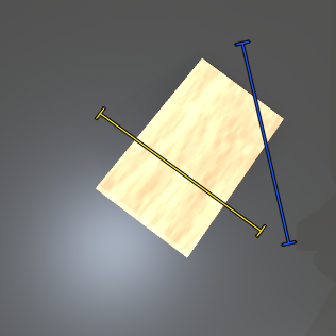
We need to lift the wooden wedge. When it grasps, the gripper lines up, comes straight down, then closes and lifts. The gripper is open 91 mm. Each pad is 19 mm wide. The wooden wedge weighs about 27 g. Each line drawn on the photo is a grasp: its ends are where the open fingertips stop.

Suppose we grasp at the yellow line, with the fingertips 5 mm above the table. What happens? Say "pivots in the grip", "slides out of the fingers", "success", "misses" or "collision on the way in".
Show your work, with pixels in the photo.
Open fingertips: [100, 113] and [261, 231]
Way in: clear.
The fingers overlap it by 13 mm from their tips.
Width at the pads: 47 mm
Once gripped, the pads press on it head-on.
Weight: about 27 g
Center of mass: [182, 168], 2 mm horizontally from the middle of where it's gripped
The pads can hold that.
Answer: success
